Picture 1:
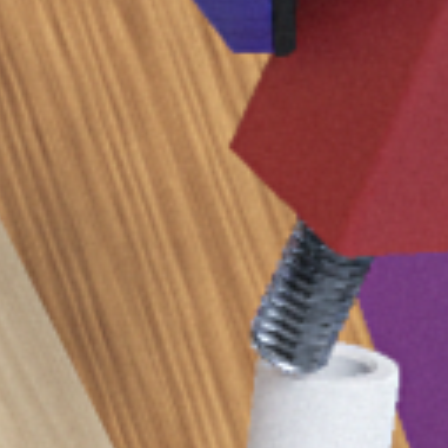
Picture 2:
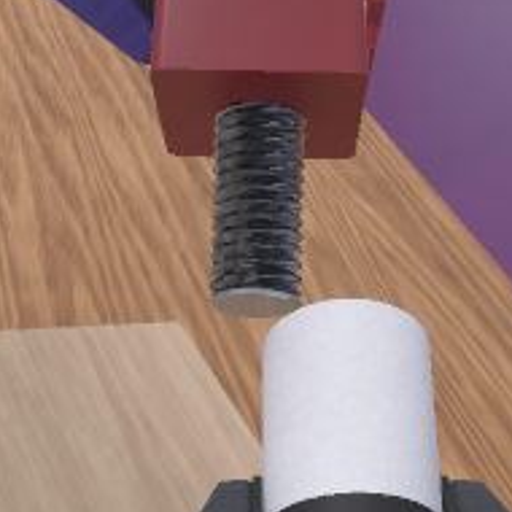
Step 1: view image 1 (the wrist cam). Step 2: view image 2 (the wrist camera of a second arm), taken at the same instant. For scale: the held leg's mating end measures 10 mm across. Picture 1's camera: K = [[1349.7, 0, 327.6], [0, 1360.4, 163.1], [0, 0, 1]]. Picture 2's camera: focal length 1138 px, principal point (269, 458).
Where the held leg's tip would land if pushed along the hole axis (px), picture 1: (283, 376)
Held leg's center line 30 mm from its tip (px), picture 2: (261, 38)
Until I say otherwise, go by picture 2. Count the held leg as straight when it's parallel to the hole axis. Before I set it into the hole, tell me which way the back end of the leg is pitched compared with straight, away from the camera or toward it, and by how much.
Toward the camera by 21.3°
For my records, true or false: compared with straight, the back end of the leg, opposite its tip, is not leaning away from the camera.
True
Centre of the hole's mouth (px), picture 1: (328, 360)
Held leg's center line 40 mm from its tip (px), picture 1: (422, 40)
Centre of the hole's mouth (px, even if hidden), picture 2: (345, 346)
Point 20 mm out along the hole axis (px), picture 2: (339, 202)
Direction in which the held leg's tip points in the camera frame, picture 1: [-0.36, 0.85, 0.38]
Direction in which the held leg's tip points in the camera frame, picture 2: [-0.02, 0.99, -0.13]
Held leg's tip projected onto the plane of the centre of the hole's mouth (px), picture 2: (255, 331)
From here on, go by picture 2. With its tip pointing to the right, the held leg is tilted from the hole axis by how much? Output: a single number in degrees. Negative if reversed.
-1.9
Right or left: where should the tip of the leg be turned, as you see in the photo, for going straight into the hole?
right
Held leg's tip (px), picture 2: (255, 306)
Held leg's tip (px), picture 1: (286, 349)
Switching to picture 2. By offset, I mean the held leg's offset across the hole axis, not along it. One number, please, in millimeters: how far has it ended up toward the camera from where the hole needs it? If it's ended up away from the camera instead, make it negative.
+3.0 mm
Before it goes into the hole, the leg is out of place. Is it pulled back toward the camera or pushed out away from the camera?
Pulled back
